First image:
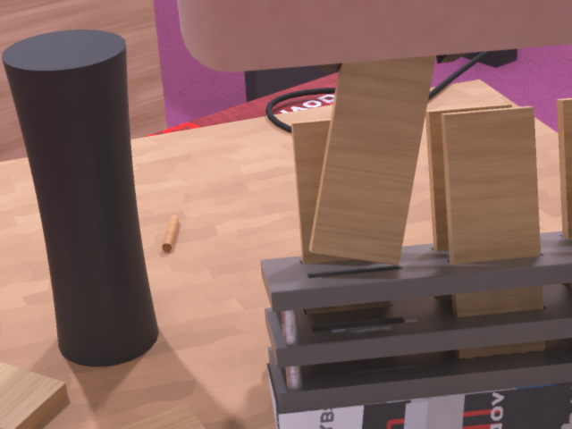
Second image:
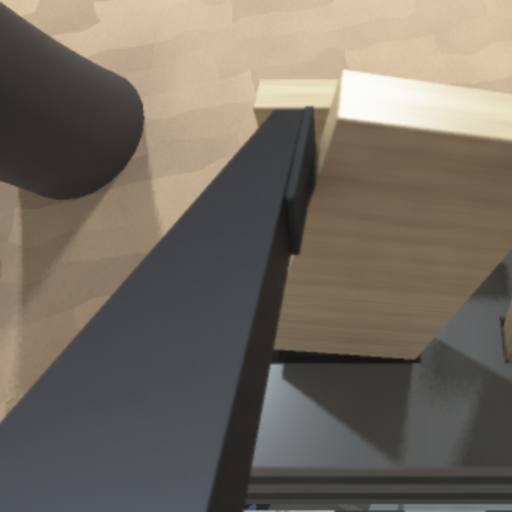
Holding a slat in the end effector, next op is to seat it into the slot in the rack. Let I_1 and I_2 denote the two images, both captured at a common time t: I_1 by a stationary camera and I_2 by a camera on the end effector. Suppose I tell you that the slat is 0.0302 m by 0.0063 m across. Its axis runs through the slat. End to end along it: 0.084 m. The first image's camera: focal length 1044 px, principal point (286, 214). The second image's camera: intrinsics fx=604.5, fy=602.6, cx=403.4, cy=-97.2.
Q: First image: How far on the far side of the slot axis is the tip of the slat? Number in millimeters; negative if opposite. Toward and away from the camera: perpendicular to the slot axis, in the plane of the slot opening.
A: -1

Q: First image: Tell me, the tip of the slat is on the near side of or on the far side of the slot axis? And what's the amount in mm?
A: 1 mm to the near side

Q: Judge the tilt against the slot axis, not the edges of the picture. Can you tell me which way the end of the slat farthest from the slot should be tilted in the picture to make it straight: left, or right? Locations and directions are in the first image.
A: Left

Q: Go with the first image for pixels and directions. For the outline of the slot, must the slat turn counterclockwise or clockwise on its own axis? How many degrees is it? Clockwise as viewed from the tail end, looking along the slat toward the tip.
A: 0.0°

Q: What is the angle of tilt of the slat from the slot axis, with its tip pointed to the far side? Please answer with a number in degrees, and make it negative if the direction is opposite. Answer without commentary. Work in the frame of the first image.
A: -1.3
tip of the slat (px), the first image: (353, 257)
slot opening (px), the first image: (354, 271)
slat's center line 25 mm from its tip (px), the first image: (366, 185)
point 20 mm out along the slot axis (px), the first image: (350, 213)
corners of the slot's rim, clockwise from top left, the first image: (307, 273), (397, 264), (402, 269), (309, 277)
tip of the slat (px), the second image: (342, 335)
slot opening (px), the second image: (343, 339)
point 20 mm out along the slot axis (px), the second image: (336, 305)
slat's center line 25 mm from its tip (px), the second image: (366, 291)
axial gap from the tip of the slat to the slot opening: 5 mm
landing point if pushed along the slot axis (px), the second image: (343, 343)
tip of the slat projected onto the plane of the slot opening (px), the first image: (354, 271)

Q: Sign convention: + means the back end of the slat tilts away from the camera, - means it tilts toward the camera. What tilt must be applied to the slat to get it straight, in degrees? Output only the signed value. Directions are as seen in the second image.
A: +4.6

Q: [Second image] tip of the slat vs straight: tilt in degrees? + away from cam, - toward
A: +4.6°

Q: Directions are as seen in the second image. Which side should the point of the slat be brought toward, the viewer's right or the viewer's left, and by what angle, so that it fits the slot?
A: The viewer's right, 12.9°
